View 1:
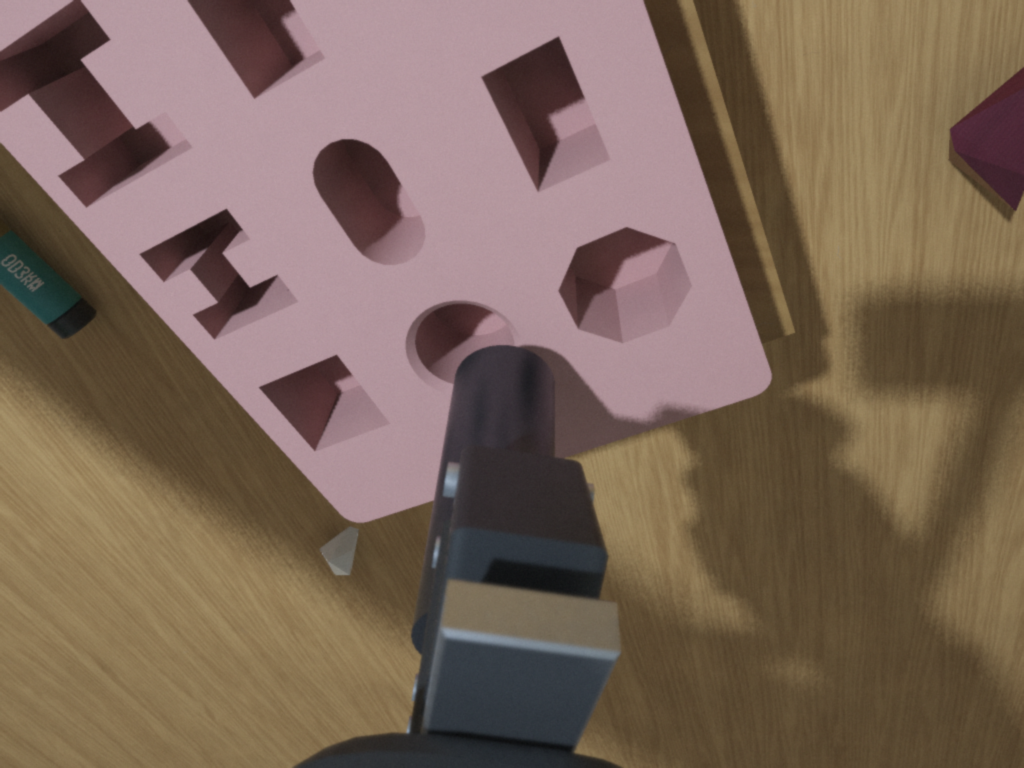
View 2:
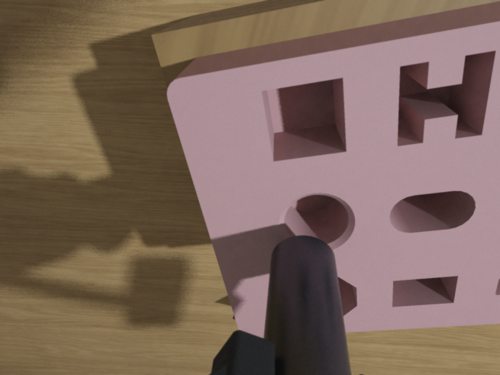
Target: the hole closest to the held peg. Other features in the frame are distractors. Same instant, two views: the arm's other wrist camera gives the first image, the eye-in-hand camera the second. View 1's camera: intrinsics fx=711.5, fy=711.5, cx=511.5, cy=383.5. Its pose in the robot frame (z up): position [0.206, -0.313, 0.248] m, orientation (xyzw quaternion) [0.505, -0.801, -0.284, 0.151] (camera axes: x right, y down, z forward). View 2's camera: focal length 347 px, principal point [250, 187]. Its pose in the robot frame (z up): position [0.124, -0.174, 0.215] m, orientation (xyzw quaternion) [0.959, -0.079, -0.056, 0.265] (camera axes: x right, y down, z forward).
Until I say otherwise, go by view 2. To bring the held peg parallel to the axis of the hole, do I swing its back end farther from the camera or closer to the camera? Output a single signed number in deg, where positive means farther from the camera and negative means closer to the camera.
+1
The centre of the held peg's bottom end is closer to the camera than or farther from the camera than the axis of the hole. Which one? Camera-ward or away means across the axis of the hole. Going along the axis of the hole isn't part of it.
farther
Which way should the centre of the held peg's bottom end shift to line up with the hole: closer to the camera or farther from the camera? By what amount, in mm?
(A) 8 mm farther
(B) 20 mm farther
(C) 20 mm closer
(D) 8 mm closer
D
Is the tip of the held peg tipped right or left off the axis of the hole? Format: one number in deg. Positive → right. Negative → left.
+3
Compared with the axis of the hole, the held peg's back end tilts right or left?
left
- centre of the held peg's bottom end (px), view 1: [504, 385]
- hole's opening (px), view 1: [464, 351]
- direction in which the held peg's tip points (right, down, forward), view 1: [0.05, -0.65, 0.76]
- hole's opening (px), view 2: [316, 224]
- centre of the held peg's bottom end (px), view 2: [302, 260]
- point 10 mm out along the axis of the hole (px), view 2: [319, 242]
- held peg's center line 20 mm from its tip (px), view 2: [303, 304]
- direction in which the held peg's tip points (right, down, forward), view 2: [0.12, -0.50, 0.86]
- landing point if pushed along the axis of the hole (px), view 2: [301, 243]
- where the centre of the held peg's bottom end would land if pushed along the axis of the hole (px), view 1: [506, 360]
